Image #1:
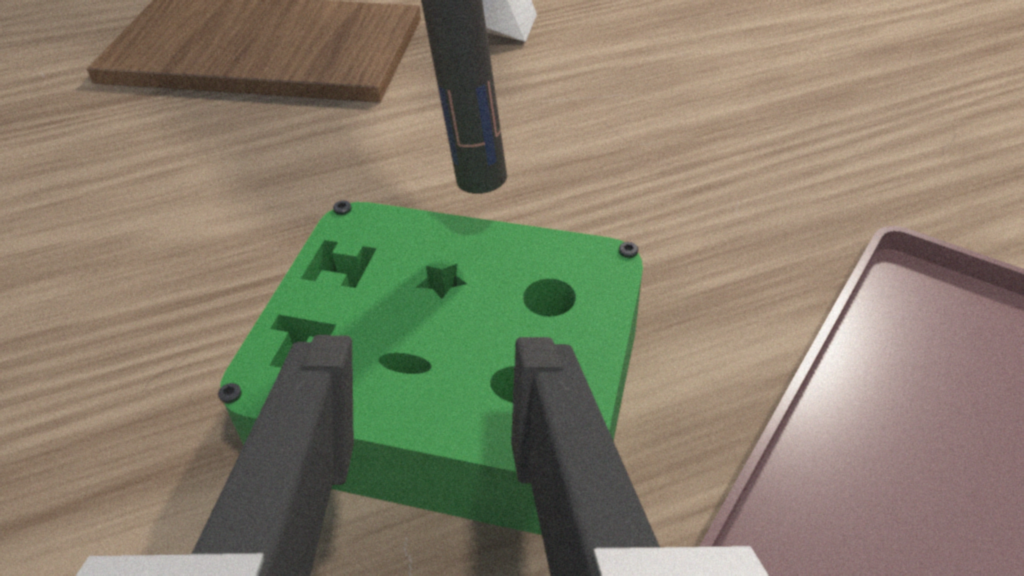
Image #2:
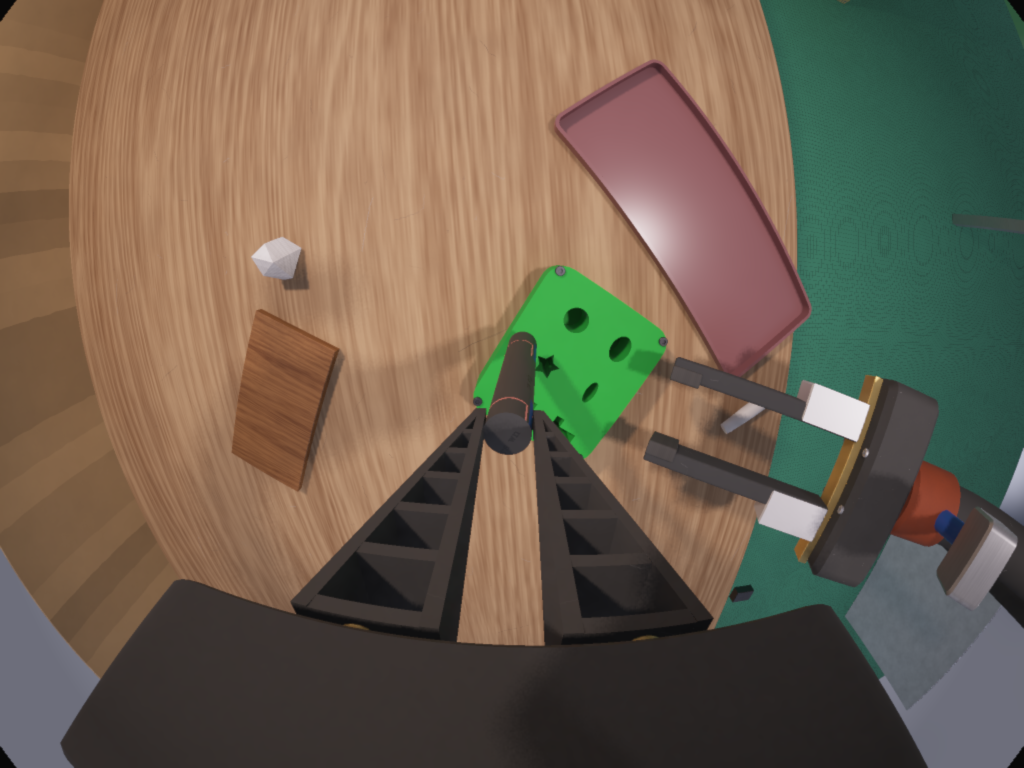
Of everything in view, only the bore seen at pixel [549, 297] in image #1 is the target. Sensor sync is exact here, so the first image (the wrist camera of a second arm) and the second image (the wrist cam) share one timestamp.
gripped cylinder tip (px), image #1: (481, 178)
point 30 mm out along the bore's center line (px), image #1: (549, 220)
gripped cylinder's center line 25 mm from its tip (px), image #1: (469, 105)
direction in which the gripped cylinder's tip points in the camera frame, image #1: [0.11, 0.72, 0.68]
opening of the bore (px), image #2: (576, 320)
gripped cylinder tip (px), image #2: (522, 345)
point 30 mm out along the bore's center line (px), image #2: (584, 329)
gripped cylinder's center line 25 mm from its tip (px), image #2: (520, 359)
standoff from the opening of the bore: 22.9 mm
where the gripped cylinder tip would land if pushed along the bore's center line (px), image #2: (522, 336)
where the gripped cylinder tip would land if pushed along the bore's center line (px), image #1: (485, 234)

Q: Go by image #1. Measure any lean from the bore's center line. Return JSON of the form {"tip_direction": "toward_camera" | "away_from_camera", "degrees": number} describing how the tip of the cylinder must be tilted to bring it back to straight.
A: {"tip_direction": "away_from_camera", "degrees": 3}

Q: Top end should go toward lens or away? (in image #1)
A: toward

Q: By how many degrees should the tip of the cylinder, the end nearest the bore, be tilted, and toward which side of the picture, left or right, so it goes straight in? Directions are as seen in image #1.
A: 5° to the left

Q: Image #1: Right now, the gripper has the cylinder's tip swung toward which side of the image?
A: Right

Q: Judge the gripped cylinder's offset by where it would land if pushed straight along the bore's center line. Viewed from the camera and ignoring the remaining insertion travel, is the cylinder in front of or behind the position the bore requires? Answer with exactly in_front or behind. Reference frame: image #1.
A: behind

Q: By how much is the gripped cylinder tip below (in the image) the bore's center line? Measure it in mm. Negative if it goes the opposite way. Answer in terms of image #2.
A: +10.3

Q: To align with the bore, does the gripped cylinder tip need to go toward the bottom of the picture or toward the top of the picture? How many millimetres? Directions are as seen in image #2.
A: 10.3 mm up

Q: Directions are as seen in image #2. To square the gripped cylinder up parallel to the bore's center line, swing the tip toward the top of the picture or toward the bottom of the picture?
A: down

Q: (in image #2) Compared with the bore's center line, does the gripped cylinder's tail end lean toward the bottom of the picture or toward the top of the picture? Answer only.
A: down

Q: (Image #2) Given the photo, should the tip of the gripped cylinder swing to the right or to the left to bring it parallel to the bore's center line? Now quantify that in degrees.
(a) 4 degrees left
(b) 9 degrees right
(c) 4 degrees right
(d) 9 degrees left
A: a

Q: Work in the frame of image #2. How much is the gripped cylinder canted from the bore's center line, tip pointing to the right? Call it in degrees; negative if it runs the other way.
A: +4
